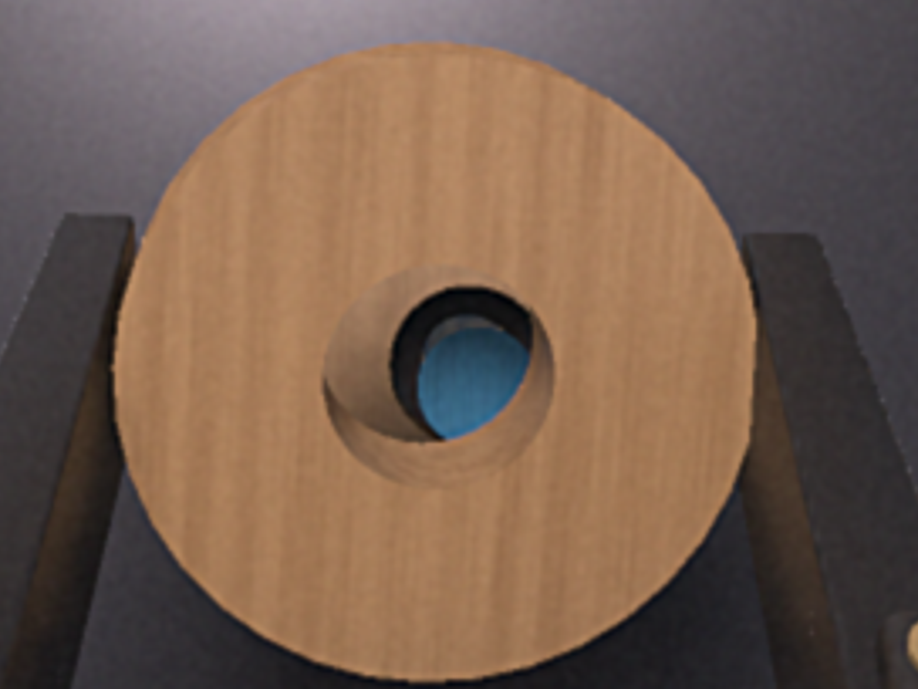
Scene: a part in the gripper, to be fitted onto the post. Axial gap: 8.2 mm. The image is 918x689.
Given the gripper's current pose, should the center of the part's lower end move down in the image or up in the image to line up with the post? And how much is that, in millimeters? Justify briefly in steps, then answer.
Leading end at (426, 339), post at (478, 387)
Gap along the axis ≈ 8.2 mm
Pushed straight on, it lands at (426, 336)
Its miss has a component of 50.9 px up in the image
Scale that way ≈ 12.15 px/mm
Offset = 50.9 / 12.15 = 4.2 mm
=> 4.2 mm down
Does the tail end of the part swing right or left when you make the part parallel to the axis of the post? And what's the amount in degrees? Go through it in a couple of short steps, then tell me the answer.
Leading end at (426, 339)
10 mm back along its center line: (438, 375)
If it were straight, that would be at (425, 344)
The difference has a component of 12.8 px right
At about 13.82 px/mm, that's 12.8 / 13.82 = 0.9 mm
Its tail end leans asin(0.9 / 10) = 5° that way, so its leading end points left
=> 5° left
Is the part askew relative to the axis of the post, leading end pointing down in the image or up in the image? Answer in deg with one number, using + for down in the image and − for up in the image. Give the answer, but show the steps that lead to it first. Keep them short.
Leading end at (426, 339)
10 mm back along its center line: (438, 375)
If it were straight, that would be at (425, 344)
The difference has a component of 31.6 px down in the image
At about 13.86 px/mm, that's 31.6 / 13.86 = 2.3 mm
Its tail end leans asin(2.3 / 10) = 13° that way, so its leading end points up in the image
=> -13
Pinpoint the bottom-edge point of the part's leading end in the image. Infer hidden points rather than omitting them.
(420, 620)
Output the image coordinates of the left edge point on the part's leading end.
(126, 346)
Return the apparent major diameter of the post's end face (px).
122
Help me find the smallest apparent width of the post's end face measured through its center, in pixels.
120
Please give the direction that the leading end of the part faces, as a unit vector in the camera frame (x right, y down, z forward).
[-0.05, -0.18, 0.98]
